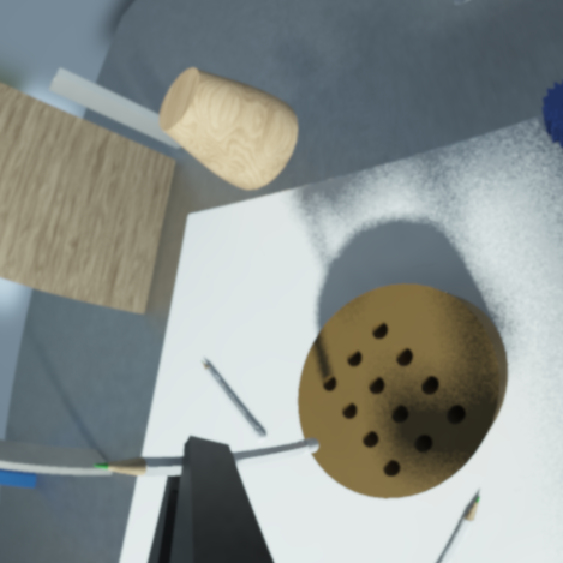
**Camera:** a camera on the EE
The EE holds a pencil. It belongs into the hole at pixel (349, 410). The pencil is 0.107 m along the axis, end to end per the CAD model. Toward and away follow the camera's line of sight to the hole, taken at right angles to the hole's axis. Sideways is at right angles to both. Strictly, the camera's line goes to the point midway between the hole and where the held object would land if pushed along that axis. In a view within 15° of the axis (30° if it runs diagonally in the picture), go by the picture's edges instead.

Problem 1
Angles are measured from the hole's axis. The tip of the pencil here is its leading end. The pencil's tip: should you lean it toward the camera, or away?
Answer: toward

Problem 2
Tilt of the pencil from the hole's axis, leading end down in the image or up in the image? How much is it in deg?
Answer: 2° down

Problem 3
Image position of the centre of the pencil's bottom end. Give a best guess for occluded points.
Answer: (313, 444)

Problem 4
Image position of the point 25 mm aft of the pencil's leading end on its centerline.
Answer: (280, 451)

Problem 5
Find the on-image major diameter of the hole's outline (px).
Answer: 17

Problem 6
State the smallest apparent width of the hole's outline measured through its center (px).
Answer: 15

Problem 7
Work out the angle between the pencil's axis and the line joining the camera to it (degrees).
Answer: 32

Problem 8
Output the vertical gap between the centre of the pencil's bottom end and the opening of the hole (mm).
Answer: 27.2

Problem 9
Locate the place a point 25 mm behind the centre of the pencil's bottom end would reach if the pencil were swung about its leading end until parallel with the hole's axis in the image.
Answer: (278, 454)

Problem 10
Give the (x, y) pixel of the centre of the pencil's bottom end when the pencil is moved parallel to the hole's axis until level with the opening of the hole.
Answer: (343, 434)

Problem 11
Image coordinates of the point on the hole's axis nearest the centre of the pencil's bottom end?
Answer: (320, 418)

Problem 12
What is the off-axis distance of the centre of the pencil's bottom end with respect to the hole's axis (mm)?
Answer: 13.7
